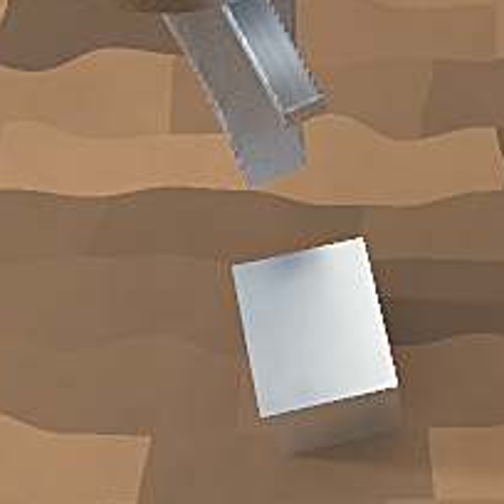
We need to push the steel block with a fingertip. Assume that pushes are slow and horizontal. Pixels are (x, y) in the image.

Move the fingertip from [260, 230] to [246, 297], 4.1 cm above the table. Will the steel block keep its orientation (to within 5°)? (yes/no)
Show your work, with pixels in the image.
In the image, it goes mostly down.
The center of mass is at [322, 351]. Projected to the push's height, it's at [317, 336].
The push's line passes left of the center of mass.
Pushing down, left of the center of mass, turns it counterclockwise.
Answer: no
